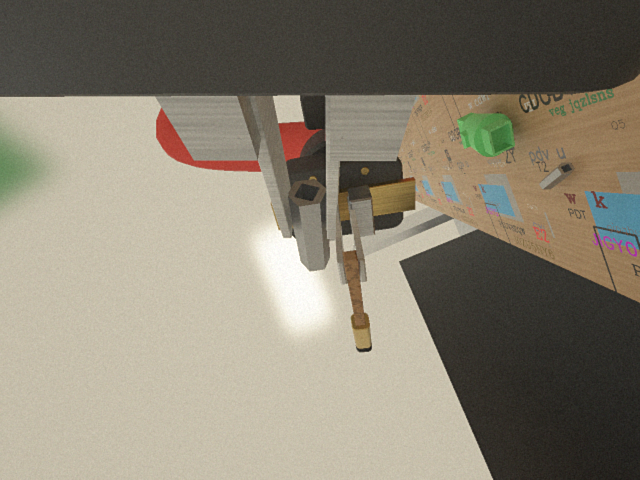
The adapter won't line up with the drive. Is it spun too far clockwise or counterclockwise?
It's spun 24° too far clockwise.

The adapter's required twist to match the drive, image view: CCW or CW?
CCW

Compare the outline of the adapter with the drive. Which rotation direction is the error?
Clockwise

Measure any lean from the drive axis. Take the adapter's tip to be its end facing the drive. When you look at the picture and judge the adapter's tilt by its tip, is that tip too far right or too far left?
The tip is too far left.

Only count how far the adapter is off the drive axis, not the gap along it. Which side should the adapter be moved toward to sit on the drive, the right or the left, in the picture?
right

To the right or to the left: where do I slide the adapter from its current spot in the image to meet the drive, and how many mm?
To the right, 15.6 mm

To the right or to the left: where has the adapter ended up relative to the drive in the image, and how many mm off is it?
To the left, 15.6 mm

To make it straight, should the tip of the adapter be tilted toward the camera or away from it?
The tip should be tilted 3° toward the camera.

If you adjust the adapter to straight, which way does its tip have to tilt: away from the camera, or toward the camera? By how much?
Toward the camera, 3 degrees

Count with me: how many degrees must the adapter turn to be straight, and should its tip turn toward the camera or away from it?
3 degrees, toward the camera.
